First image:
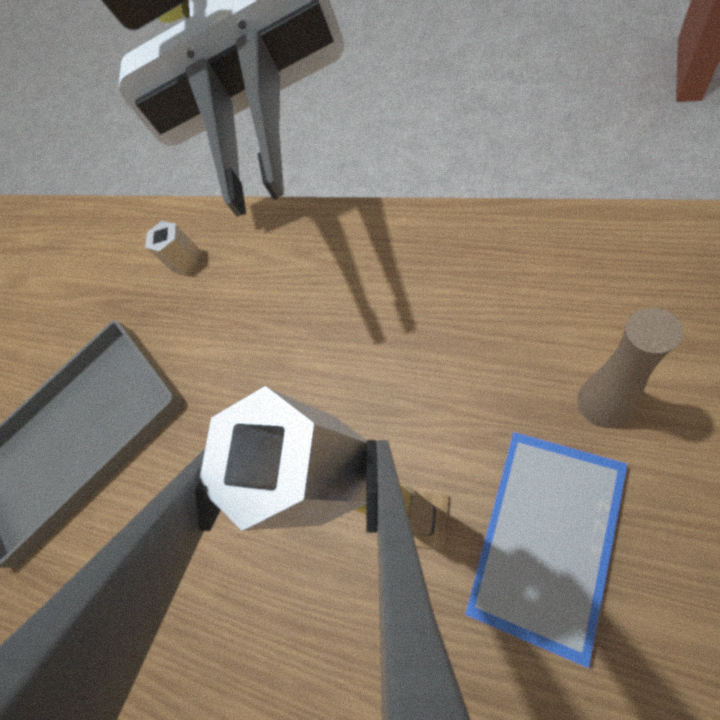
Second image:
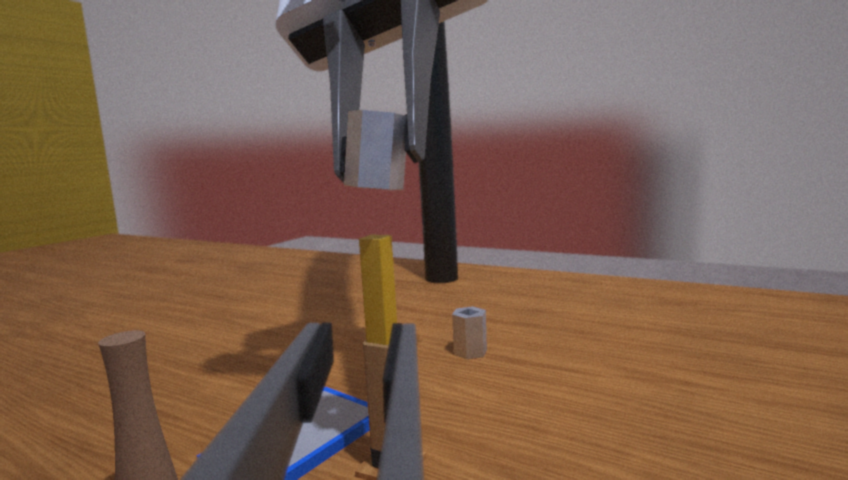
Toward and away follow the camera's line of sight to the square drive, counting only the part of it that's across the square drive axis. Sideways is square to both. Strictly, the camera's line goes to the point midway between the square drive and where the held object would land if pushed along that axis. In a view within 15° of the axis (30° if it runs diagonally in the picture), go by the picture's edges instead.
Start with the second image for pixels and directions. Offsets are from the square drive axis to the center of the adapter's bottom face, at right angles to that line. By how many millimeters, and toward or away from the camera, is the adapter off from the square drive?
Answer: 1.9 mm toward the camera.
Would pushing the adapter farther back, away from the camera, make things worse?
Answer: No
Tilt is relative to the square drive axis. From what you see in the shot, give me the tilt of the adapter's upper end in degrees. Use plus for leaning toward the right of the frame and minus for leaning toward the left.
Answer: 8°
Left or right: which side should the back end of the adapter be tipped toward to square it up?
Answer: Left
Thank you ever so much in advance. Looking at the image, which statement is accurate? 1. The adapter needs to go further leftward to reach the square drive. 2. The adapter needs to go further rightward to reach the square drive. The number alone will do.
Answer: 1
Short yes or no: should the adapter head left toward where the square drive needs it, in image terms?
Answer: Yes
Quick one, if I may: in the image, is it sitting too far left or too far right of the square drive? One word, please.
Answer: right
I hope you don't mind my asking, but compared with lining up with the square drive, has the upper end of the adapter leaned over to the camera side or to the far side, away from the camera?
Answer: Far side
